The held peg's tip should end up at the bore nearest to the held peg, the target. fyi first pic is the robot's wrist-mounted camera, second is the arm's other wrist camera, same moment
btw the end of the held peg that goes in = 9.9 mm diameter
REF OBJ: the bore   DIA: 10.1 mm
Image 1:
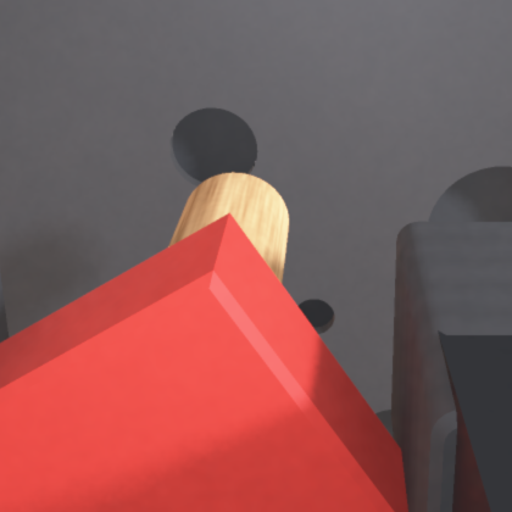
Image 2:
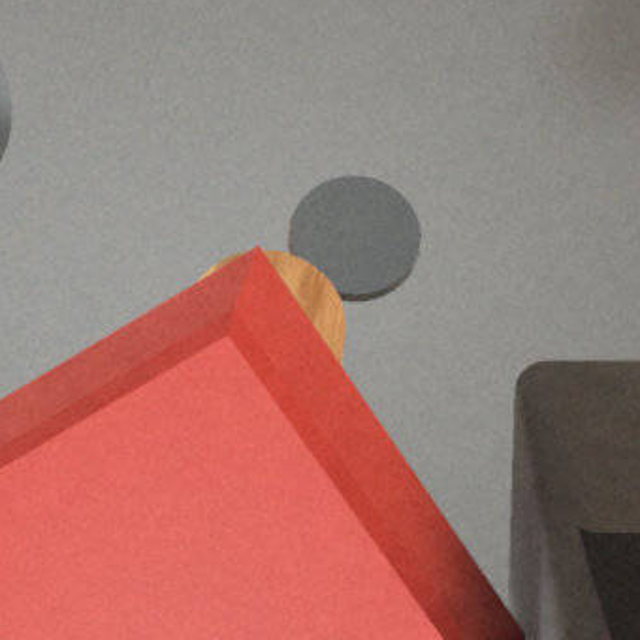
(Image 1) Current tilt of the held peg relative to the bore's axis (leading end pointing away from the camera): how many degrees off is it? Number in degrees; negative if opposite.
-1
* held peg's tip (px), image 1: (236, 221)
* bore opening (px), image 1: (213, 149)
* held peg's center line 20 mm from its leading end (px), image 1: (202, 351)
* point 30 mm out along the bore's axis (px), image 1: (158, 284)
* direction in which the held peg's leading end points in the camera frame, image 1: [0.01, -0.32, 0.95]
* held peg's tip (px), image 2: (265, 326)
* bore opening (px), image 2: (354, 239)
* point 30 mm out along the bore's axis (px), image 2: (327, 431)
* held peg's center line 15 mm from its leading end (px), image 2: (230, 442)
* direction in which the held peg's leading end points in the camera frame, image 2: [0.00, -0.27, 0.96]
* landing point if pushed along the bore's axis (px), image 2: (293, 233)
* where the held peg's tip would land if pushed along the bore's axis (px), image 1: (253, 153)
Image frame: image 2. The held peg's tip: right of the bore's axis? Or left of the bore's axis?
left
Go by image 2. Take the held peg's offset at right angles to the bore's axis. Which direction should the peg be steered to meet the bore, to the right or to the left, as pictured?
It should be steered to the right.
